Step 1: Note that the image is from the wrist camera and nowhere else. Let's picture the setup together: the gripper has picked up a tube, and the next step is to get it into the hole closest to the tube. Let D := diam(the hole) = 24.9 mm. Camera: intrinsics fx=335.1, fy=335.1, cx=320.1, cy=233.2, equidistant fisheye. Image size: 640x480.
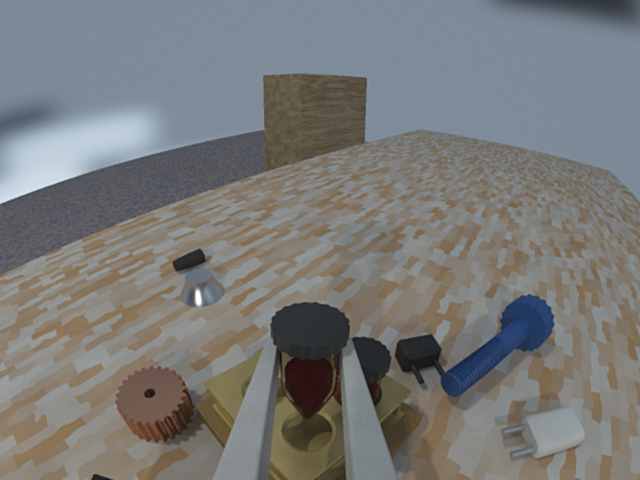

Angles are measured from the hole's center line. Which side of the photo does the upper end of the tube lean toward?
The right.
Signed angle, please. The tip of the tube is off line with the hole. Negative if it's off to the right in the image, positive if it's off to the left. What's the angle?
2°
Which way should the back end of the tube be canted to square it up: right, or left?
It should be canted left.
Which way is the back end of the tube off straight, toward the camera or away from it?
Away from the camera, by 5°.
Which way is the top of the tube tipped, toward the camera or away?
away
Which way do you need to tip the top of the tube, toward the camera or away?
toward
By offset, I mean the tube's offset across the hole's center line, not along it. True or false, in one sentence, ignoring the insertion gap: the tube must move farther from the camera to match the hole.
True, it must move farther from the camera.
